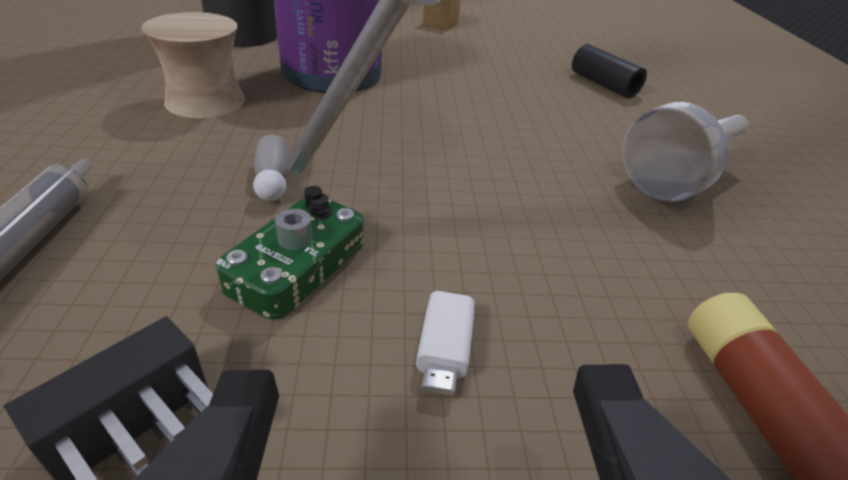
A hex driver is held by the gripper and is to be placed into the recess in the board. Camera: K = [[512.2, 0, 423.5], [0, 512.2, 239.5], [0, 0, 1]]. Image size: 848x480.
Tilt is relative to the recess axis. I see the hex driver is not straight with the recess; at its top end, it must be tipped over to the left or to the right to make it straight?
It must be tipped to the left.
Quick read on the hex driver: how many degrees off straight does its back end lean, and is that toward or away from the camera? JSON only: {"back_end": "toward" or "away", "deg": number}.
{"back_end": "toward", "deg": 22}
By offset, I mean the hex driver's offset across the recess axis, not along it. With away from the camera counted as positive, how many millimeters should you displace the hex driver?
-2.1 mm
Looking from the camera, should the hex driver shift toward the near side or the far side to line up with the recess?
Near side
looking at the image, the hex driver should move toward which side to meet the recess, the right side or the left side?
the left side
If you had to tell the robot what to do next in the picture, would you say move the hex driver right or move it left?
I'd say move it left.
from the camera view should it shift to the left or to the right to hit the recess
to the left
